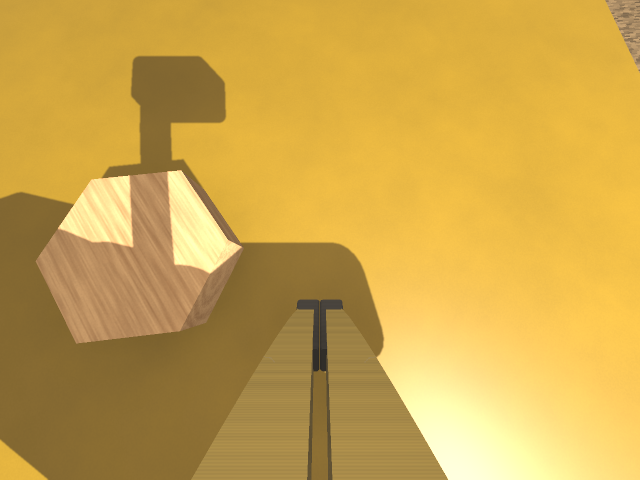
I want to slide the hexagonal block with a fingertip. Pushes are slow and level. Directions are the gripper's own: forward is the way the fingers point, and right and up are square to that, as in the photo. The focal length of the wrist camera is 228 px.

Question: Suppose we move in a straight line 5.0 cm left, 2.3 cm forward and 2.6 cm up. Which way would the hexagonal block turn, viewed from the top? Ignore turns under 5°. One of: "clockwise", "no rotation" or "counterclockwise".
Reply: counterclockwise
